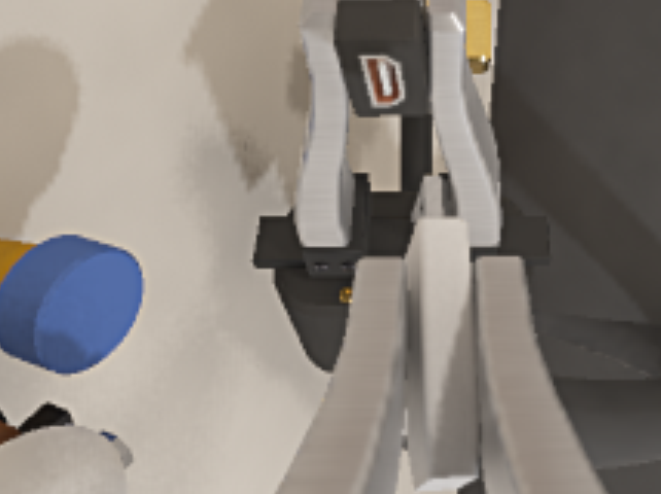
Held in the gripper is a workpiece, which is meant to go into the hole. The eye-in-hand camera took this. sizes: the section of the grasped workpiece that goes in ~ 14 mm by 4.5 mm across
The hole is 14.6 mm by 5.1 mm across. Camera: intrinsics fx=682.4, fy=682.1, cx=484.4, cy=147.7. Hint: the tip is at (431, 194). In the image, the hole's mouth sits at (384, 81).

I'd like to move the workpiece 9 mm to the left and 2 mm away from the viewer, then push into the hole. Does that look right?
Not yet. Tilt the workpiece's rear end 3° to the left, pivoting on its tip. Turn it 13° anticlockwise, as seen from its rear end. Then make that move, and guide it straight in.
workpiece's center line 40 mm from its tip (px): (442, 441)

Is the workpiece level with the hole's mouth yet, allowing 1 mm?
no
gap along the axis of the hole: 26 mm
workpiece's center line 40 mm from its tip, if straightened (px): (430, 441)
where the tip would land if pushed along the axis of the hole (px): (431, 76)
